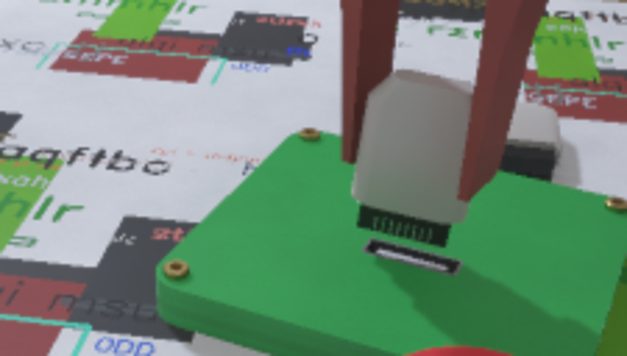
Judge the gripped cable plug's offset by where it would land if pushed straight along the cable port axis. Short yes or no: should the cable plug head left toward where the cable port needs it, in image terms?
No

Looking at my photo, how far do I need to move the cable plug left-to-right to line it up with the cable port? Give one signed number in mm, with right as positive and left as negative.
+2.9 mm

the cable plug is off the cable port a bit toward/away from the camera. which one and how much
away, 2.0 mm

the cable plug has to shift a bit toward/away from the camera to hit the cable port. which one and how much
toward, 2.0 mm

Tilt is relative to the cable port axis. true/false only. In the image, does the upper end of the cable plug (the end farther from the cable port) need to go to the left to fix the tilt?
true

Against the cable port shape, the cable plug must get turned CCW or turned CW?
CW

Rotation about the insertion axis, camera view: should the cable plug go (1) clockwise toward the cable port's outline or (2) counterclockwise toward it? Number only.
1

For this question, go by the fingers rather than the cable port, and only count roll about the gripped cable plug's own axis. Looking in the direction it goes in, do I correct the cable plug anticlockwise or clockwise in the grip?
clockwise
